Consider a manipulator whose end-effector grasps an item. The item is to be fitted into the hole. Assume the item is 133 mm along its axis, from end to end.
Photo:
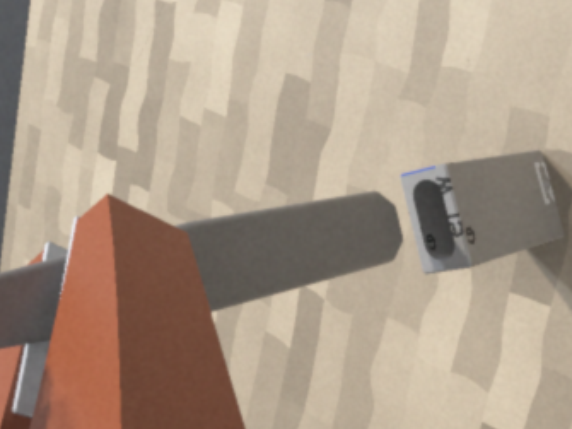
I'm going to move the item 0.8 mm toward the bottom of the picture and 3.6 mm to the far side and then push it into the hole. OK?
Not yet. That move goes the wrong way. Shift the item 0.8 mm toward the bottom of the picture and 3.6 mm to the near side. Then guide it straight in.
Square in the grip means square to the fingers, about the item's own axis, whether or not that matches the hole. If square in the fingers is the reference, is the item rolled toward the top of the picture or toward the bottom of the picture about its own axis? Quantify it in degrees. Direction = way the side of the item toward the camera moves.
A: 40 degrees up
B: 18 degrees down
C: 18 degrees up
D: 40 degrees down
B
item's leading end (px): [393, 223]
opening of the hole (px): [433, 219]
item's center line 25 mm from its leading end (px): [299, 244]
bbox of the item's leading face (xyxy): [384, 202, 403, 244]
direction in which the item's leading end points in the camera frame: [0.70, -0.02, 0.71]
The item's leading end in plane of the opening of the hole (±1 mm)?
no
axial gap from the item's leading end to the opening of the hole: 6.7 mm
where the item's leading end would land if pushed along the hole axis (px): [415, 218]
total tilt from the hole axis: 0 degrees
